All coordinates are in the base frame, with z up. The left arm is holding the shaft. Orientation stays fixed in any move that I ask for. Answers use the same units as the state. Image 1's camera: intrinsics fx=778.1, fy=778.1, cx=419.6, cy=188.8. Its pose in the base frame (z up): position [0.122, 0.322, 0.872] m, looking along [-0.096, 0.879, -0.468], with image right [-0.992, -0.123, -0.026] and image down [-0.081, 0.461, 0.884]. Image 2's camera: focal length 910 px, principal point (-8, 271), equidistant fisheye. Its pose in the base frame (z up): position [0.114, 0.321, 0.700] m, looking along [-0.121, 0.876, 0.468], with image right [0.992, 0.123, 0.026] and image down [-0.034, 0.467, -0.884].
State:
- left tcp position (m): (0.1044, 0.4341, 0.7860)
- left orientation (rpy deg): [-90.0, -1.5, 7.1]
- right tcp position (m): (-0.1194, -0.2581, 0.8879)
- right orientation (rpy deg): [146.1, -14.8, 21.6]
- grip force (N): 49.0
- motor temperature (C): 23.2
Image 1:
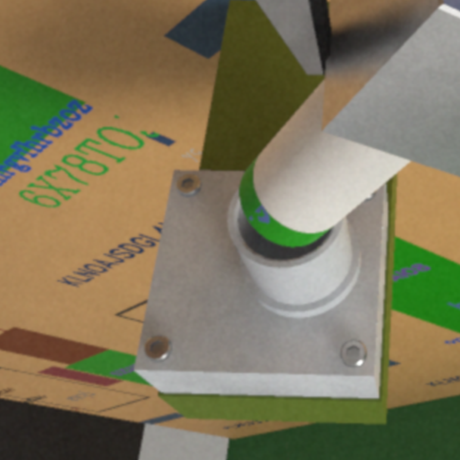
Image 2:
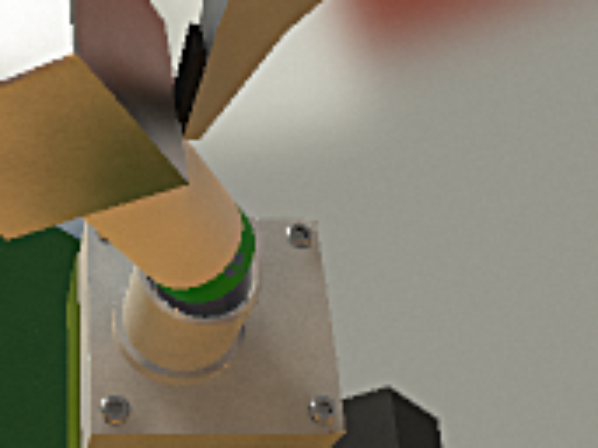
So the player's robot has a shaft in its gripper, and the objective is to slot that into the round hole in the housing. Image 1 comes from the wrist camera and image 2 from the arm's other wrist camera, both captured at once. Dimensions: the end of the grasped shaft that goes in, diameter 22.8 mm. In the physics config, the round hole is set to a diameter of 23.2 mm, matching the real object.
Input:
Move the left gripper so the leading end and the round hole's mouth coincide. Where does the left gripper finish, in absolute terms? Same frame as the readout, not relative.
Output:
(0.1038, 0.4393, 0.7860)
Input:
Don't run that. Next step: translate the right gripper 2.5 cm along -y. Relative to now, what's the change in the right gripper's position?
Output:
(0.0000, -0.0250, 0.0000)
